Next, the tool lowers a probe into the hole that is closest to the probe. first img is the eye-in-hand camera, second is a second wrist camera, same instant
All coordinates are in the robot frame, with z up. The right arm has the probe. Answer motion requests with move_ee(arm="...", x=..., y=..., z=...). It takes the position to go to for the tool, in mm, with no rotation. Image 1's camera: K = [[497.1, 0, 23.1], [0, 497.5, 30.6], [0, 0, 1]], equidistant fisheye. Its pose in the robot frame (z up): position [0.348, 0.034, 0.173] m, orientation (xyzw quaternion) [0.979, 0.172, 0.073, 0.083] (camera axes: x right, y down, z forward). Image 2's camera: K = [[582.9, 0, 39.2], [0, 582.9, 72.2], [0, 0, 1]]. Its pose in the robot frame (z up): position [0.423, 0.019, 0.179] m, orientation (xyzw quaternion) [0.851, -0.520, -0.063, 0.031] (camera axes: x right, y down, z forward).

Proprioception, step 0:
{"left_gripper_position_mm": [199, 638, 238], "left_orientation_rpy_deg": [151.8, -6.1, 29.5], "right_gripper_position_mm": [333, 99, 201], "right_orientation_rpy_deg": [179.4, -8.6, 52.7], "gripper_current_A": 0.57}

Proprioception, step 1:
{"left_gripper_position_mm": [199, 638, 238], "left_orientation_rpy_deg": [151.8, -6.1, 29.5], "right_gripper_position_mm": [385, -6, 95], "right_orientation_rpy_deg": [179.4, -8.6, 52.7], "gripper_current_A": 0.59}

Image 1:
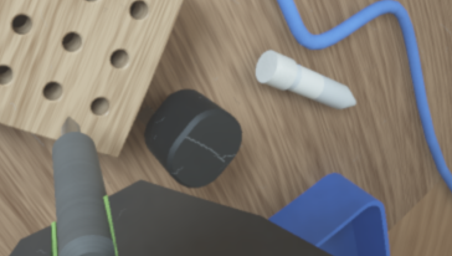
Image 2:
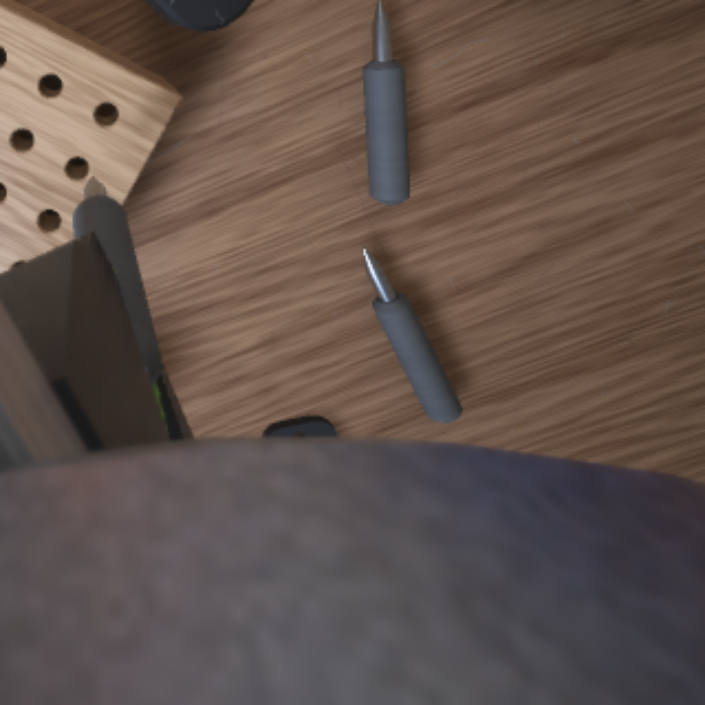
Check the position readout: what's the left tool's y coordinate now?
638 mm
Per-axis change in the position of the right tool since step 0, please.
[52, -105, -106]
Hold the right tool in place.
move_ee(arm="right", x=385, y=-6, z=95)
